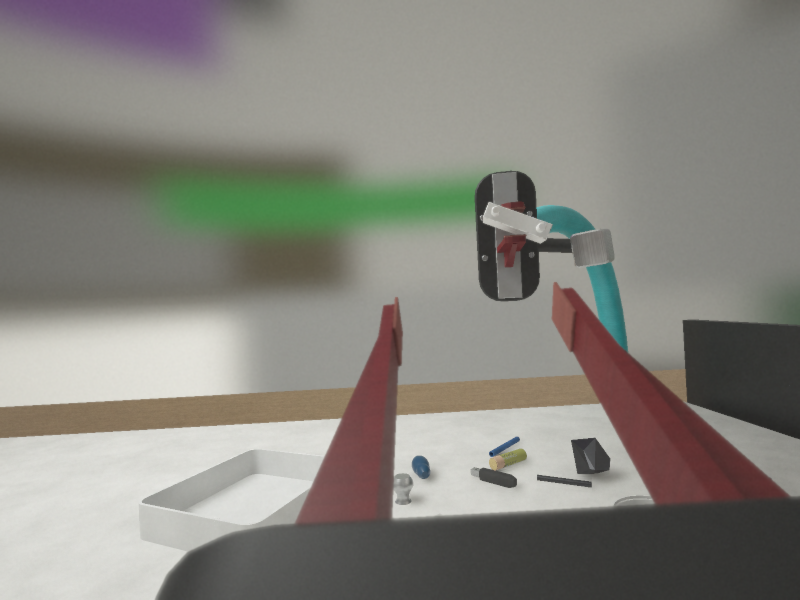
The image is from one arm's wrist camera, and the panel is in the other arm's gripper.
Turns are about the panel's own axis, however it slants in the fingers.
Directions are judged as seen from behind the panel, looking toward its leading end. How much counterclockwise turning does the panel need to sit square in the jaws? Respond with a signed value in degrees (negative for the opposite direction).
-25
